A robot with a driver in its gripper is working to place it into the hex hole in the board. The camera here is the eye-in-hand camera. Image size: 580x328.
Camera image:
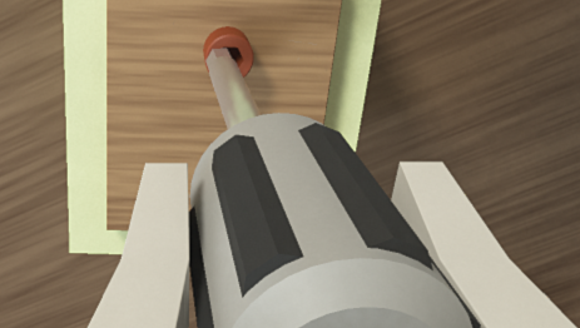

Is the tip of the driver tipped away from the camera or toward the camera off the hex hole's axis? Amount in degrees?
Away, 1 degree
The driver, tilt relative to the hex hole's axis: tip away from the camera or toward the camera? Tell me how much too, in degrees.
Away, 1 degree
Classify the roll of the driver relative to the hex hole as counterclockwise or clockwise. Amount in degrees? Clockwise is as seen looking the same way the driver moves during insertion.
Counterclockwise, 3 degrees
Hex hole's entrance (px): [229, 59]
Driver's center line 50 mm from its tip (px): [246, 127]
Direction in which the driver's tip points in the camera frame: [-0.03, -0.45, 0.89]
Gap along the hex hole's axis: 1 mm
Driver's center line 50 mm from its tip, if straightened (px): [239, 133]
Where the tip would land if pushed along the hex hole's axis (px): [219, 59]
